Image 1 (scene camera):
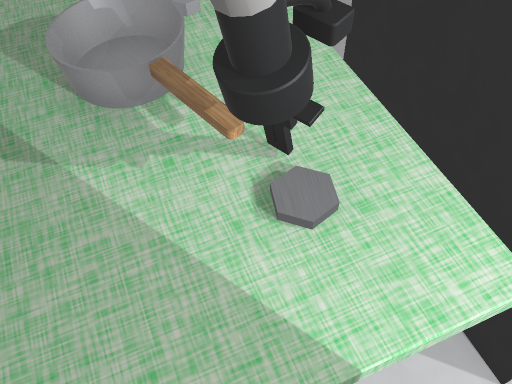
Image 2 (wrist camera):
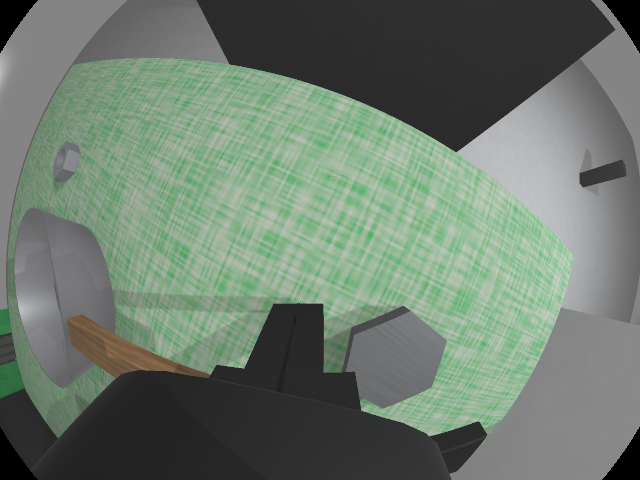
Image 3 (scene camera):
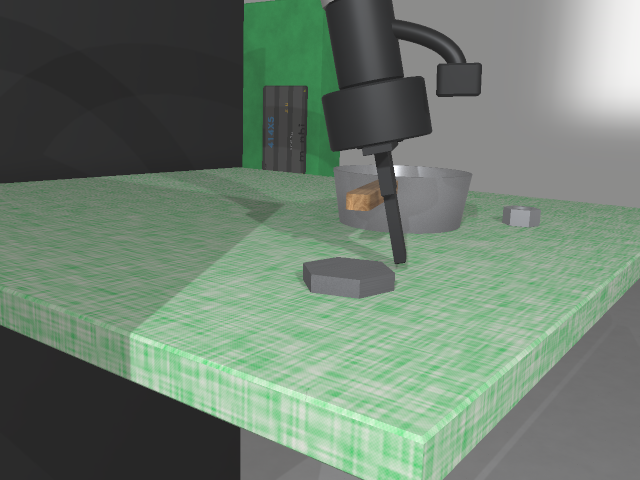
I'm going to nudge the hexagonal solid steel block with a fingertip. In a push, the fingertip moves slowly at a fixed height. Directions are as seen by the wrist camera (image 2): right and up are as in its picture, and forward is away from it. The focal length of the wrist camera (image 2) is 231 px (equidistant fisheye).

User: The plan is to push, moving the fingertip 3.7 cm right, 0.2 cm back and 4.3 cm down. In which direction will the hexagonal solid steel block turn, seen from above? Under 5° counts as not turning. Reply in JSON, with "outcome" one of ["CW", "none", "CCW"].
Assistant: {"outcome": "CCW"}

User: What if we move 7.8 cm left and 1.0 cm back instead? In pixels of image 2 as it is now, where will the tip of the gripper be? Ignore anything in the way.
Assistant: (174, 305)

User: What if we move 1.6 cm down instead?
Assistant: (299, 334)

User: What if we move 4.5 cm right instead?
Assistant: (375, 308)
